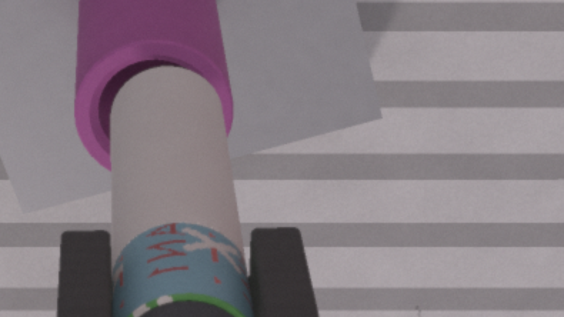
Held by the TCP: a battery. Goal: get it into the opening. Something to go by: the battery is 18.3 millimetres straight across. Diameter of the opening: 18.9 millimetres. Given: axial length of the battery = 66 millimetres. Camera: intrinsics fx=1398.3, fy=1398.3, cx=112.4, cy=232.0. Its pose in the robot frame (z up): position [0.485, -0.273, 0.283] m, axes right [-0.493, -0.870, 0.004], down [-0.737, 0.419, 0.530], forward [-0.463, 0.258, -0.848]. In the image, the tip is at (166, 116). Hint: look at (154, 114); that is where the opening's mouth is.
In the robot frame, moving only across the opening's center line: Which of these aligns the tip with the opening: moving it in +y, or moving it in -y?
+y

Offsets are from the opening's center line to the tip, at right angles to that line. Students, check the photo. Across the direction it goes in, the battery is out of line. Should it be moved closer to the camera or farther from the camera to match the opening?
Farther

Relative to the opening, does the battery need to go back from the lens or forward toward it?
Back from the lens, 2.9 mm.

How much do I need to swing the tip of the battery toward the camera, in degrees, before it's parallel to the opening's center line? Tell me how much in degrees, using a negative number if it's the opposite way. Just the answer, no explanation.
0

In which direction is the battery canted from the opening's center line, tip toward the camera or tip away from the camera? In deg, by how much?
0 deg

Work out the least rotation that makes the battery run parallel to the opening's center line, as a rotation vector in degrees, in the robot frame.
[0, 0, 0]

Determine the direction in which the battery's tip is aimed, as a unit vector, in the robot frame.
[0.00, 0.00, -1.00]

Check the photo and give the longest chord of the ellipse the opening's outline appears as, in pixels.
112

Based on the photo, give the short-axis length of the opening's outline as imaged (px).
99

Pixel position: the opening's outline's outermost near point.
(150, 63)

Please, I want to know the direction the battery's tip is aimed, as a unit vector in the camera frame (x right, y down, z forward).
[0.00, -0.53, 0.85]

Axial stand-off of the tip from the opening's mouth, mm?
6.6 mm

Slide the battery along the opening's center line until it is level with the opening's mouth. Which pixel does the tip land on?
(165, 98)
